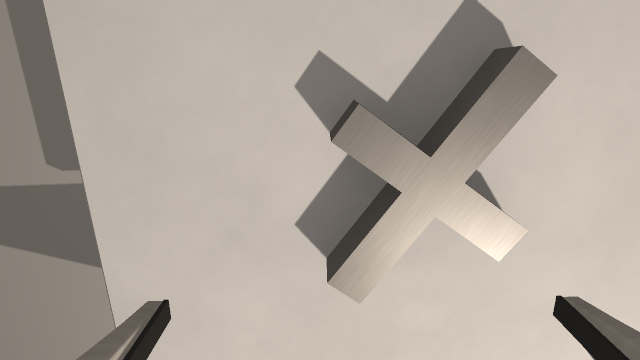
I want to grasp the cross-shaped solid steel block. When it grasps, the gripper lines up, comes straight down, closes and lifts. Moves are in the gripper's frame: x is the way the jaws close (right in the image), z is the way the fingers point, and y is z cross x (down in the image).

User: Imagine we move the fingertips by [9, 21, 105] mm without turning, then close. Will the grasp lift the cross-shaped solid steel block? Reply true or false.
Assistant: false

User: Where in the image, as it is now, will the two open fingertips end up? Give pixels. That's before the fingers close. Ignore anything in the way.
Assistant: [266, 224] and [447, 222]

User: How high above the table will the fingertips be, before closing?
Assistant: 16 mm

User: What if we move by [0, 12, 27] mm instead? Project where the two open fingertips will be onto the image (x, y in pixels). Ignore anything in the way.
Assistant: [205, 290] and [499, 287]

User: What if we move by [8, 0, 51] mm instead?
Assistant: [240, 227] and [494, 225]
